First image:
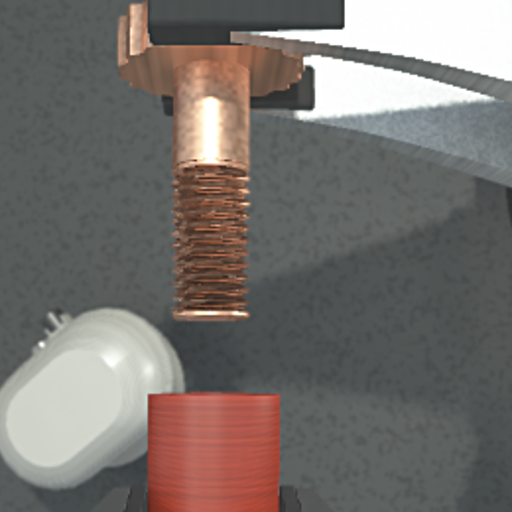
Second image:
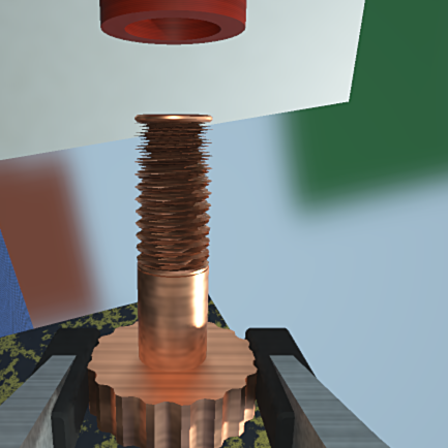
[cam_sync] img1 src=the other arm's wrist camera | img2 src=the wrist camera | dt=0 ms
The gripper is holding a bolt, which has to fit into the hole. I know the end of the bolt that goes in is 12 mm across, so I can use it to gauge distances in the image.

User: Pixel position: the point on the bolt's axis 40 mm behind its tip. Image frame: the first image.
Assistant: [211, 67]

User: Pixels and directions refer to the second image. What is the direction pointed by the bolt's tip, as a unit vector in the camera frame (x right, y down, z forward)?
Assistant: [0.00, -0.97, -0.25]

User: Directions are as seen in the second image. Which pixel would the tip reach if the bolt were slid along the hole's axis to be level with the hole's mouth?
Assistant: [173, 31]

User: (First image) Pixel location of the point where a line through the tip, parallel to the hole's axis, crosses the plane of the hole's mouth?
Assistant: [210, 394]

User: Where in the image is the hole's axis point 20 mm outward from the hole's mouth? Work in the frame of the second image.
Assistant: [172, 174]

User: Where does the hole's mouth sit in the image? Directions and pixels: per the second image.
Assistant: [173, 30]

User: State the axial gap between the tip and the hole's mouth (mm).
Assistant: 11 mm

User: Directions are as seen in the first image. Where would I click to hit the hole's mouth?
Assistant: [213, 394]

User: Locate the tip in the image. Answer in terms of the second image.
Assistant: [173, 115]

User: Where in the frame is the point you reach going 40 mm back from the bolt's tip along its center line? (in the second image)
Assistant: [172, 358]

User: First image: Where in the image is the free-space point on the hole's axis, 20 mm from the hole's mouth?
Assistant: [214, 262]

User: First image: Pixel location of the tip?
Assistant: [210, 318]
